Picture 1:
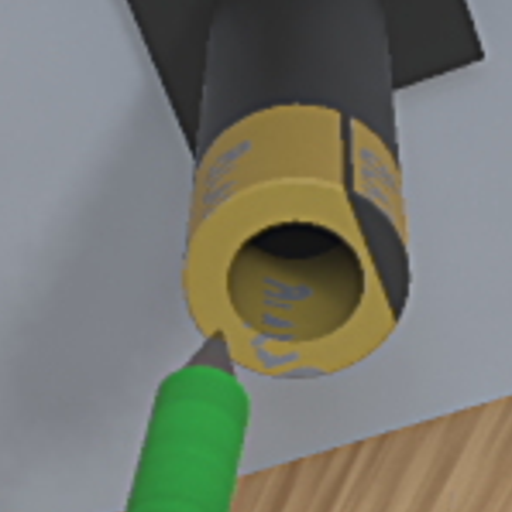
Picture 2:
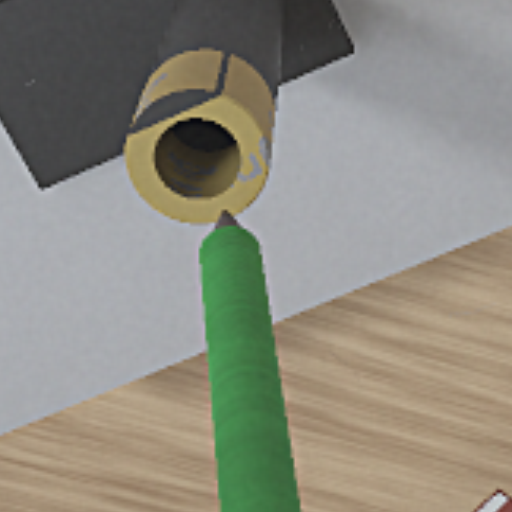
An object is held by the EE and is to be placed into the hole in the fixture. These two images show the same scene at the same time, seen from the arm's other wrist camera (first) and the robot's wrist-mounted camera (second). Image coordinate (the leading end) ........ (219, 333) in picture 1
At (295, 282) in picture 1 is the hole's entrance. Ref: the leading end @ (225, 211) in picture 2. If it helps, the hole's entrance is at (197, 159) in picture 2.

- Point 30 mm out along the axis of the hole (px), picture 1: (293, 462)
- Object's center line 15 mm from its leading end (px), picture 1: (194, 437)
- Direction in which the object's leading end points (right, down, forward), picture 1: [0.21, -0.61, 0.76]
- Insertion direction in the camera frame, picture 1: [0.12, -0.52, 0.85]
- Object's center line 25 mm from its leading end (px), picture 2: (237, 318)
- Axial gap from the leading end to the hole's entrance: 3.3 mm
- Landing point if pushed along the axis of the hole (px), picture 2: (226, 201)
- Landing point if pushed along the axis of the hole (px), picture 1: (220, 316)

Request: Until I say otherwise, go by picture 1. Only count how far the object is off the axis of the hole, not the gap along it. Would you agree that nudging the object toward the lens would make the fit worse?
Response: No

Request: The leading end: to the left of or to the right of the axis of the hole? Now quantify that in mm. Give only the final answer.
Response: Left, 6.4 mm

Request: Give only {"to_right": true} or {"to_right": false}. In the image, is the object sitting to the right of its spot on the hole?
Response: {"to_right": false}

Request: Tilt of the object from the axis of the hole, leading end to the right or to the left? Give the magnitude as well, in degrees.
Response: Right, 5°

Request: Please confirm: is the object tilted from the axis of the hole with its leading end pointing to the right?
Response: Yes

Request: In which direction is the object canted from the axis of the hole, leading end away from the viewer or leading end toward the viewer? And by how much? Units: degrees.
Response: Toward, 7°

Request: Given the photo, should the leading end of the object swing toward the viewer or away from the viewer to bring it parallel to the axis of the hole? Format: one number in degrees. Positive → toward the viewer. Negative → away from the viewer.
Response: -7

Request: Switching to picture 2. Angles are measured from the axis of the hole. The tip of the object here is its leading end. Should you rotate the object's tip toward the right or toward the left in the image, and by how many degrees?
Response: Toward the right, 8°

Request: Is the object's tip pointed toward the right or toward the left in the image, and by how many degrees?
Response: Toward the left, 8°

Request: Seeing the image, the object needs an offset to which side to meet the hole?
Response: The left
